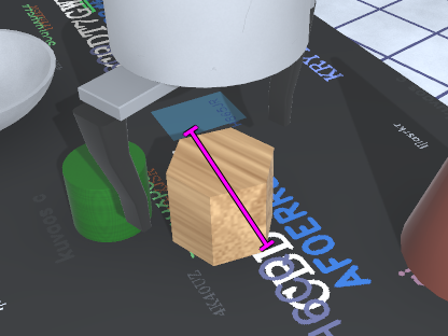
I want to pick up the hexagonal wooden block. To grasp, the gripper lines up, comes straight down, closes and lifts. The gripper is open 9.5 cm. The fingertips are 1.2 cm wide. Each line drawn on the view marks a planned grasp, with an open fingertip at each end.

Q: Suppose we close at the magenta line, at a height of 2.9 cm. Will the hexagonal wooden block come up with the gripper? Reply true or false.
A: true
